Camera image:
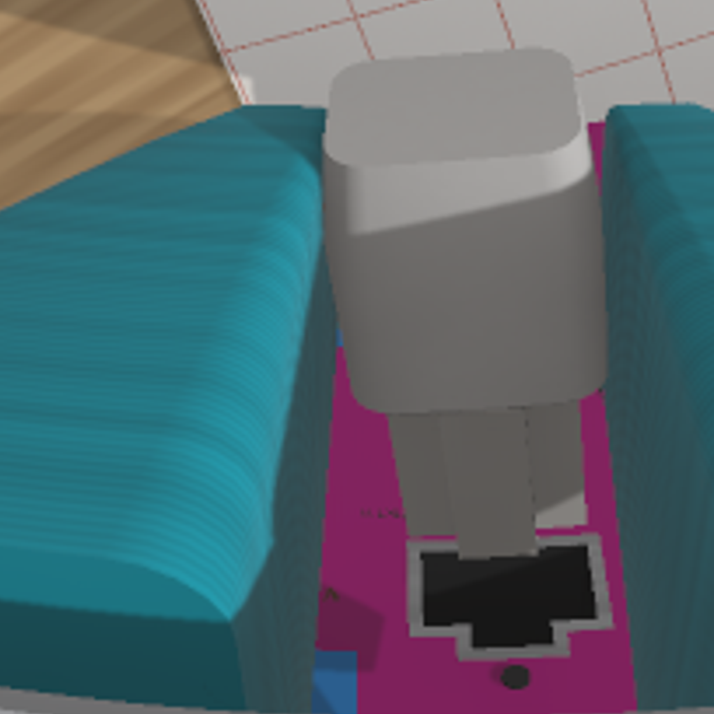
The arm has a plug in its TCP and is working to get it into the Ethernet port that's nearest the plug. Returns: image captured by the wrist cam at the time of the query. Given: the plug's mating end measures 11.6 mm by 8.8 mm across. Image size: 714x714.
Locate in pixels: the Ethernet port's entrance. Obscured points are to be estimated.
(507, 585)
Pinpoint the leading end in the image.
(496, 497)
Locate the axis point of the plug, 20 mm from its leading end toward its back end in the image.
(472, 291)
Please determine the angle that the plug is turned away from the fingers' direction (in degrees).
86.6 deg
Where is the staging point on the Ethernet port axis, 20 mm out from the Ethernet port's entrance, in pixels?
(516, 408)
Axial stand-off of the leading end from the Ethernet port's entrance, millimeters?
11.4 mm
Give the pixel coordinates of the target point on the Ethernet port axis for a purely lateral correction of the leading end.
(512, 491)
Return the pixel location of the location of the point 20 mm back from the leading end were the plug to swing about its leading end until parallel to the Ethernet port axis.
(504, 288)
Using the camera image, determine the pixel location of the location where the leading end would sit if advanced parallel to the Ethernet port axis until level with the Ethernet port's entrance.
(492, 592)
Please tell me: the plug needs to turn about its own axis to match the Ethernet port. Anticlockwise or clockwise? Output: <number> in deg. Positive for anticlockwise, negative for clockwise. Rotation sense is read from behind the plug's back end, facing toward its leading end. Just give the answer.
+1.9
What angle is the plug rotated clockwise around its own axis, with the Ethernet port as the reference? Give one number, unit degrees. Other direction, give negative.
+1.9
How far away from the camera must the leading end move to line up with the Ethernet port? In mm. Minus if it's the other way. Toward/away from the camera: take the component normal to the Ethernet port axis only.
+0.7
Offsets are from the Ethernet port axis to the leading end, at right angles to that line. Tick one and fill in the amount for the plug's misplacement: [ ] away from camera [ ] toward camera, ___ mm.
Toward camera, 0.7 mm
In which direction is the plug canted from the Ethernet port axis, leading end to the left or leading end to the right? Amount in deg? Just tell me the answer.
right, 5.4 deg
